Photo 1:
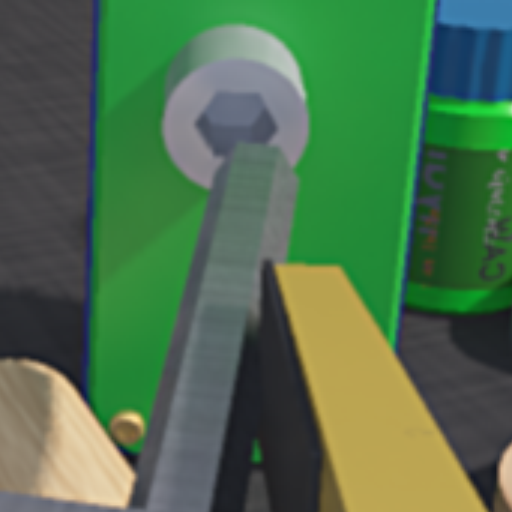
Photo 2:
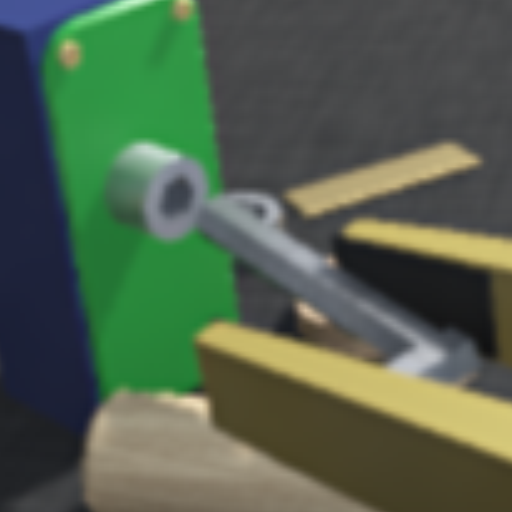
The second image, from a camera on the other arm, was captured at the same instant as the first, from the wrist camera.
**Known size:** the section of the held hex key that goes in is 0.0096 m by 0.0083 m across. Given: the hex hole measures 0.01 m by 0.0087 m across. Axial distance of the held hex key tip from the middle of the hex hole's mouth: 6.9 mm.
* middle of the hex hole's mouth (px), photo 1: [235, 127]
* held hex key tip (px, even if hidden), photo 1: [257, 173]
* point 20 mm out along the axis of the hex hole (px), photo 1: [240, 197]
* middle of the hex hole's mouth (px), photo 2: [177, 198]
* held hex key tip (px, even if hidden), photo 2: [211, 215]
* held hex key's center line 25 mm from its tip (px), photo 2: [291, 268]
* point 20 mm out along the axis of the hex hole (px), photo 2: [248, 223]
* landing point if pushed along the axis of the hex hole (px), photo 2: [187, 206]
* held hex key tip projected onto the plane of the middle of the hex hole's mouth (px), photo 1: [254, 150]
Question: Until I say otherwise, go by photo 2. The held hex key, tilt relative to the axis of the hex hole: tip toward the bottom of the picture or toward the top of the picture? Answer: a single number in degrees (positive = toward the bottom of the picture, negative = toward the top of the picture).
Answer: -10
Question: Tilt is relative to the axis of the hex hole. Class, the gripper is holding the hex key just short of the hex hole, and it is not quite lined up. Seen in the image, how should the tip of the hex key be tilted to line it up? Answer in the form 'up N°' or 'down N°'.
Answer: down 10°
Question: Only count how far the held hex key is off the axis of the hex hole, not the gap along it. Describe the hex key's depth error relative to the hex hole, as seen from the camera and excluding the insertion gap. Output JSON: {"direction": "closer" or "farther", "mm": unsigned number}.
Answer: {"direction": "farther", "mm": 3.7}
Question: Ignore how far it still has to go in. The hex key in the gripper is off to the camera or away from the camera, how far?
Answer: Away from the camera, 3.7 mm.
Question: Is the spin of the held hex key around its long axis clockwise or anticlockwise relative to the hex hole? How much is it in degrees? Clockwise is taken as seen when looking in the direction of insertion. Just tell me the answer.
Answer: 1° anticlockwise
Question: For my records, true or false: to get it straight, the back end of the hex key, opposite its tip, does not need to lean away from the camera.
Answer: False
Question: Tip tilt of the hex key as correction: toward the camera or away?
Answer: As correction, the tip should be tilted 2° toward the camera.
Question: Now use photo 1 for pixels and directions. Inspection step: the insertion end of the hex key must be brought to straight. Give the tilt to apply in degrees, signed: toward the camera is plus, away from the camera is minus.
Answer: -5°
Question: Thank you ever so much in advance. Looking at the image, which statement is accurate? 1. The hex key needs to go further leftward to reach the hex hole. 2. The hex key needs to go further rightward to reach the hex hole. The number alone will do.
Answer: 1
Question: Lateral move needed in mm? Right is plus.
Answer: -2.0 mm
